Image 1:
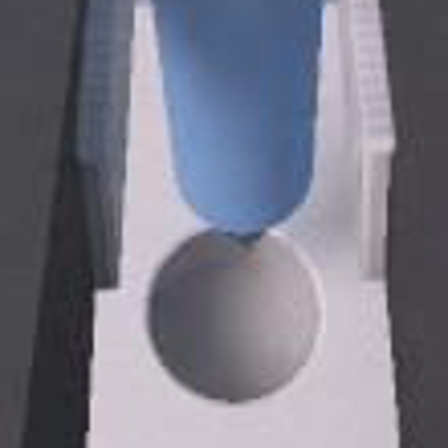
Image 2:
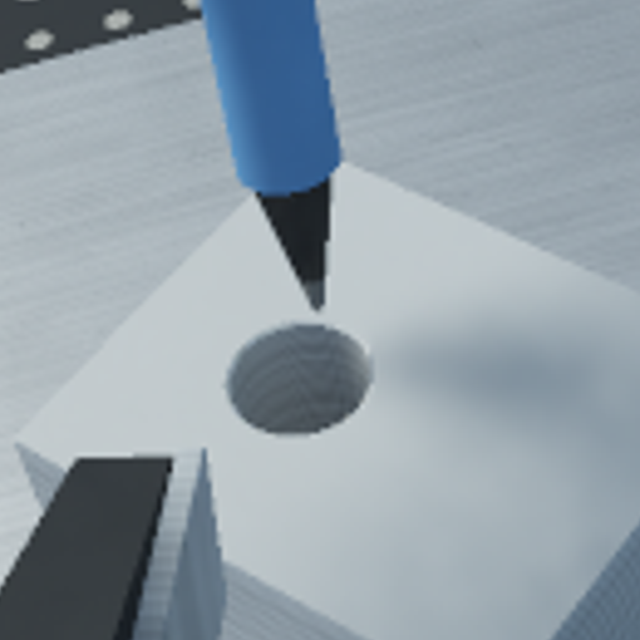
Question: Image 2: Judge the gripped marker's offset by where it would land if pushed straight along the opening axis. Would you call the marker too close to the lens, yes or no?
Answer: No
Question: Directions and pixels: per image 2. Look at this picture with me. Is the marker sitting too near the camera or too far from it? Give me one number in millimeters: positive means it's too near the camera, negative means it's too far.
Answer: -4 mm
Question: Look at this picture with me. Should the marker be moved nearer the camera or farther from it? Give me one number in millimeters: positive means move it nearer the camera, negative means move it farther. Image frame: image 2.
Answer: +4 mm
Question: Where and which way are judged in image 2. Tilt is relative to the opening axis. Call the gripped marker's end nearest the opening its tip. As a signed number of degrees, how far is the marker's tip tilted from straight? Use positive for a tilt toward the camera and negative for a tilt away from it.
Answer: +10°
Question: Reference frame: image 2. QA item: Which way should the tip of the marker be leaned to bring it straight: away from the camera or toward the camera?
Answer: The tip should be leaned 10° away from the camera.
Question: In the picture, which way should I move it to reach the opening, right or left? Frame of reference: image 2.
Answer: left
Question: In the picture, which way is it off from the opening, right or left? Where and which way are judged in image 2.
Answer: right
